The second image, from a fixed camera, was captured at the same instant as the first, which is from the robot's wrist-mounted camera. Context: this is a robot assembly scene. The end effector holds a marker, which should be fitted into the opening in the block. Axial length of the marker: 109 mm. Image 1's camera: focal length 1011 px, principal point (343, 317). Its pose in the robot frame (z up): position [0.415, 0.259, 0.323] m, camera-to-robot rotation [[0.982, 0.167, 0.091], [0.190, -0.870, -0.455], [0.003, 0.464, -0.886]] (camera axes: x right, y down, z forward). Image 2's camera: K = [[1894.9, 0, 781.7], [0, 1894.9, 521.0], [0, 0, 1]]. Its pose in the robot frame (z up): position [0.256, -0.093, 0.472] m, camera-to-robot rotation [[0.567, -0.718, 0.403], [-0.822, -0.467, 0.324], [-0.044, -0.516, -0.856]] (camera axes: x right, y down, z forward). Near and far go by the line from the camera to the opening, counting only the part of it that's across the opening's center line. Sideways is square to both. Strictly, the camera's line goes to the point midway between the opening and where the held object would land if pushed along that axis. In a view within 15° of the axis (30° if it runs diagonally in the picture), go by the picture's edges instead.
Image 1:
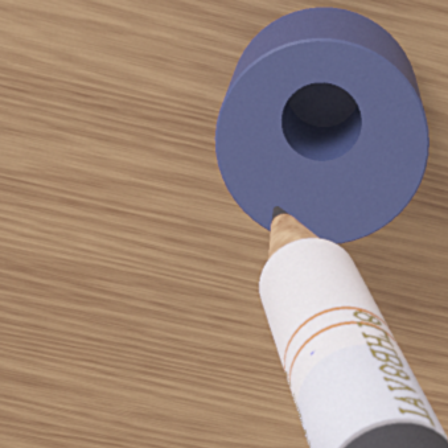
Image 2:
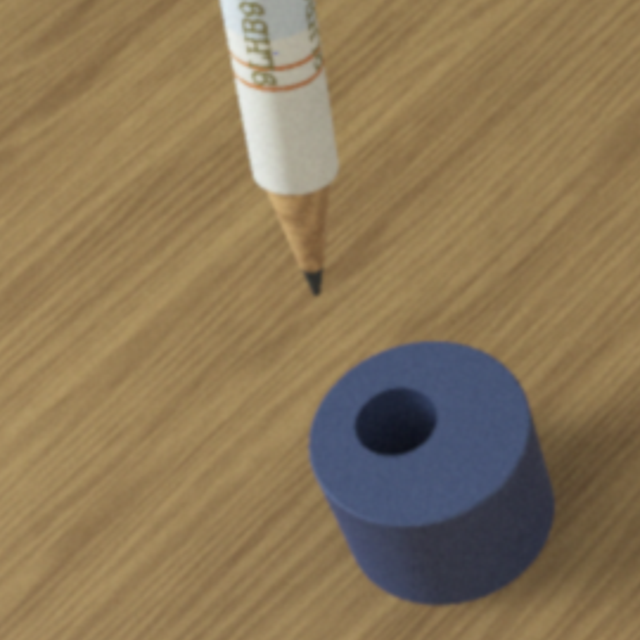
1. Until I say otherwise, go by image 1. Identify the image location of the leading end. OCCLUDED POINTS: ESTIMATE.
(277, 210)
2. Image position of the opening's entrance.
(321, 122)
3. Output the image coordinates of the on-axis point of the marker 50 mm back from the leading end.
(321, 314)
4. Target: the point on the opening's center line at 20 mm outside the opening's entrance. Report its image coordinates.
(320, 144)
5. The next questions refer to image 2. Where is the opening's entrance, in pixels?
(396, 421)
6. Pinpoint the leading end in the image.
(316, 293)
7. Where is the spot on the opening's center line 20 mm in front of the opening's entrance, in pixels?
(379, 379)
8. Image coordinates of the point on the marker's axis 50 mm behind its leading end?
(288, 124)
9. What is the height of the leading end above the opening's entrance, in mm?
67 mm
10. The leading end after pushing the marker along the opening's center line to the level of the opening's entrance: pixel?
(379, 446)
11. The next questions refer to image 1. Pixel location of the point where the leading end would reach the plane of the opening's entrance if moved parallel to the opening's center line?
(290, 121)
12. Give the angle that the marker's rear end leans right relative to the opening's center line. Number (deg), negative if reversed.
12.4
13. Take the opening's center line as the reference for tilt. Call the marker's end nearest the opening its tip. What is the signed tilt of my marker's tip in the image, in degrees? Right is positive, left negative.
-12.4°
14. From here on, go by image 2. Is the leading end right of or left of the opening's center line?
Left
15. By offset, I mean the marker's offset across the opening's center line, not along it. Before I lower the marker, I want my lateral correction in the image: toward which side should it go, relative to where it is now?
The right.
